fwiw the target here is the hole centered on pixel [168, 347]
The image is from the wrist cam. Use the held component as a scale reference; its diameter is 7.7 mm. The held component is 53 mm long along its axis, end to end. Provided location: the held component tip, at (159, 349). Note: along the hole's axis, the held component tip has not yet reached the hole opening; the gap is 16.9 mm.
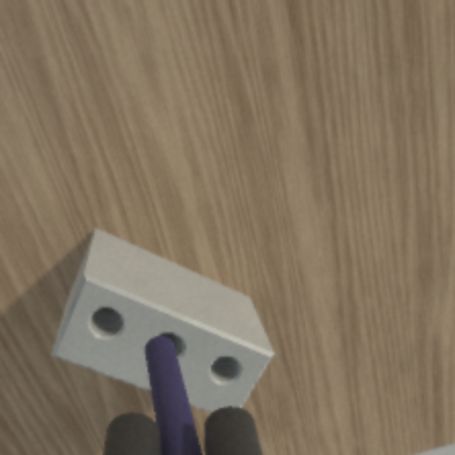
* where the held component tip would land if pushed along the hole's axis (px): (158, 322)

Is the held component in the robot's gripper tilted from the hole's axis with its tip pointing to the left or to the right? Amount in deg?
left, 4 deg

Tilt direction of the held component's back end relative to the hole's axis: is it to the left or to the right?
right
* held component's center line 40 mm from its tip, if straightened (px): (165, 444)

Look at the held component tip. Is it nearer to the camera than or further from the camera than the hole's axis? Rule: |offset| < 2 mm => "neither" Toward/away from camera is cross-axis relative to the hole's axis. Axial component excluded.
nearer

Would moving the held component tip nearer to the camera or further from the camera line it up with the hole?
further
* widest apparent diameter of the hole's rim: 30 px
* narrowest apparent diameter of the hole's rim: 27 px

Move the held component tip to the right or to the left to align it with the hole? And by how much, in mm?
right, 2.3 mm

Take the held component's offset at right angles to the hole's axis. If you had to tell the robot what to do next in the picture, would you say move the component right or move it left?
I'd say move it right.
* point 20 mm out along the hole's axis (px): (171, 383)
